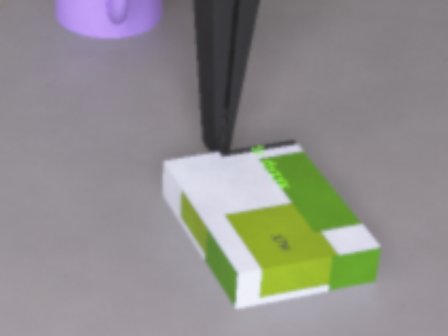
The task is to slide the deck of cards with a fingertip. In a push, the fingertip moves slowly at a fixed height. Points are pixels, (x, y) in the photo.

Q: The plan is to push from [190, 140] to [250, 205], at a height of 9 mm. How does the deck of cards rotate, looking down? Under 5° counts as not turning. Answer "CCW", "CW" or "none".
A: none
